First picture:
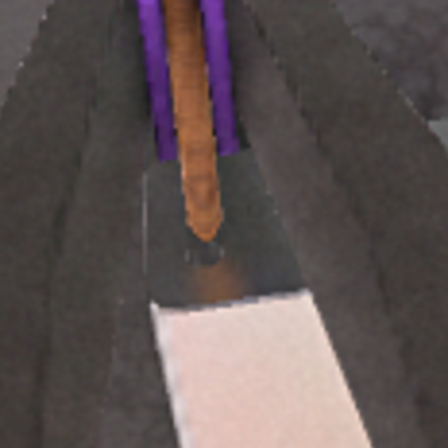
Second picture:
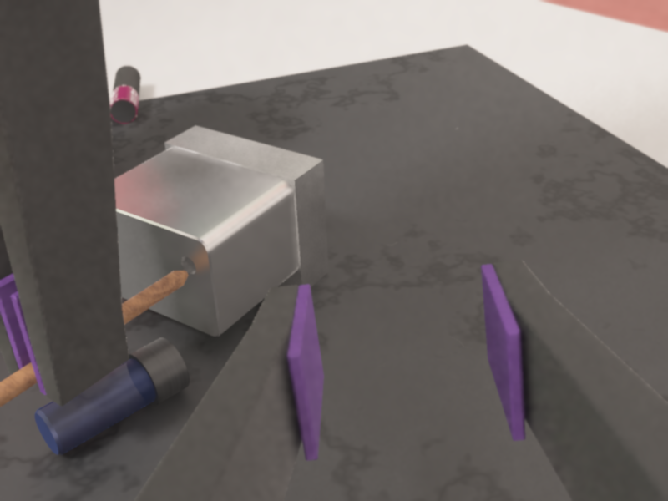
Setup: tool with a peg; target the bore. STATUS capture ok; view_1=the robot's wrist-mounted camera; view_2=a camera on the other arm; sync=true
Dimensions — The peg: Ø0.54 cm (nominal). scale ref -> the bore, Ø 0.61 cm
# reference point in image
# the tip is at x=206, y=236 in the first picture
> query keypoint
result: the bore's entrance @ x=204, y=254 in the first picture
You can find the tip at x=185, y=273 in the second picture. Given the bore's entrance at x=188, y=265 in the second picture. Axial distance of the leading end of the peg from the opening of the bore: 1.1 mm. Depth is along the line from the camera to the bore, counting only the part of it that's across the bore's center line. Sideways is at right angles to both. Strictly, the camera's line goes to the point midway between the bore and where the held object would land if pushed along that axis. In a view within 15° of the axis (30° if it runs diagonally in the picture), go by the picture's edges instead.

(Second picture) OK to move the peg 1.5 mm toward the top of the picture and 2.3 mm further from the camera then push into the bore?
Not yet. That move goes the wrong way. Tilt the peg's rear end 2.4 degrees toward the bottom of the picture and 2.7 degrees nearer to the camera, pivoting on its tip. Move the peg 1.5 mm toward the top of the picture and 2.3 mm nearer to the camera. Then slide it straight in.
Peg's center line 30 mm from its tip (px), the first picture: x=188, y=70
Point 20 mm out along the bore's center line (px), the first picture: x=183, y=146
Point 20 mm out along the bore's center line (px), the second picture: x=142, y=298
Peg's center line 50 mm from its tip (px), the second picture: x=51, y=361
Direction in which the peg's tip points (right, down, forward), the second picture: [0.60, -0.45, 0.66]
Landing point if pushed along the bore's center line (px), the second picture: x=187, y=271
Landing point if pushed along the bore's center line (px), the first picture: x=207, y=242
